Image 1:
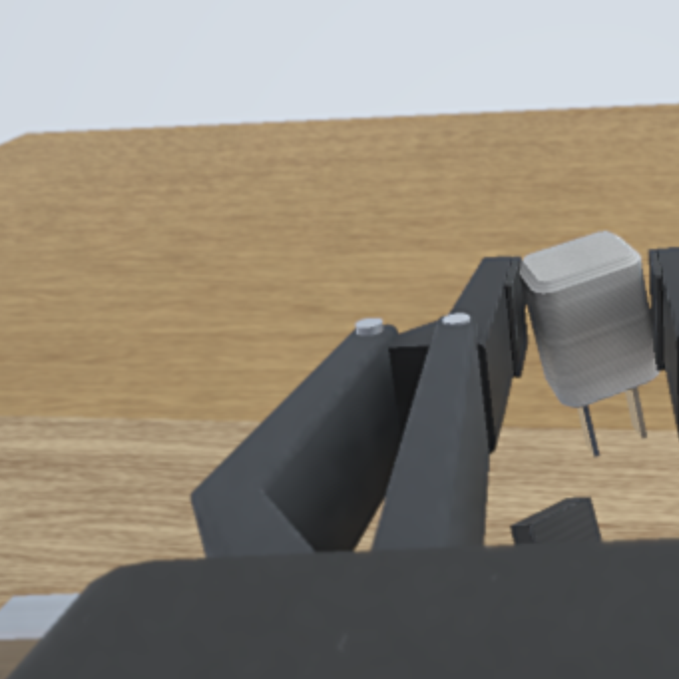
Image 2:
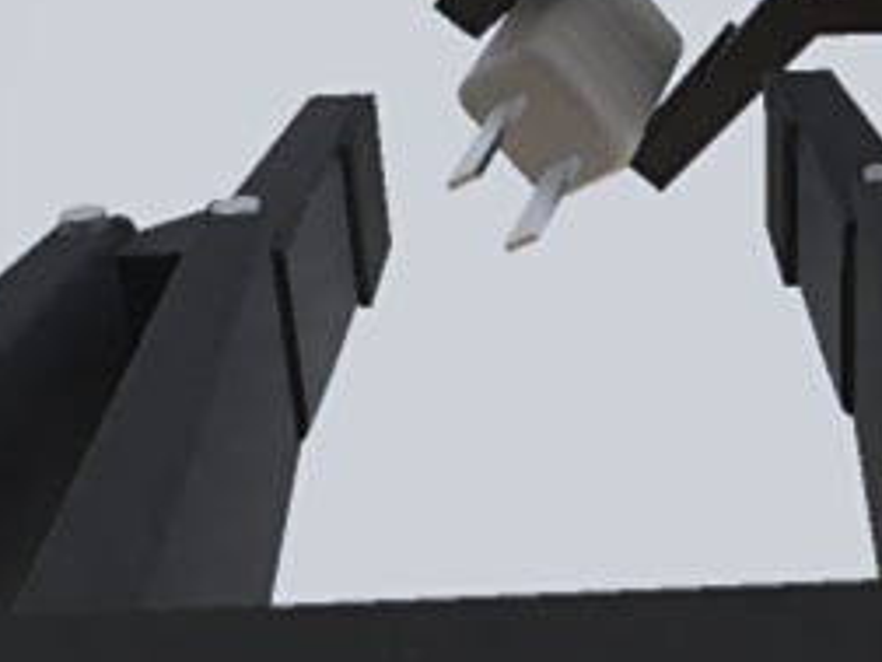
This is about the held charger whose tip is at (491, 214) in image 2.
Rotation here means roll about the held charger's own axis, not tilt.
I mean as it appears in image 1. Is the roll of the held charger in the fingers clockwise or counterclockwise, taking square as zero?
Counterclockwise

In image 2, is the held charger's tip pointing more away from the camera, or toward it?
Toward

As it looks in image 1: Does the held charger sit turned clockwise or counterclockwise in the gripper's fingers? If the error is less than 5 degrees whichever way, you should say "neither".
Counterclockwise

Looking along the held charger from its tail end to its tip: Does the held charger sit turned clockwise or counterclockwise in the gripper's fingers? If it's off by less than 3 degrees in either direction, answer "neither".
Counterclockwise
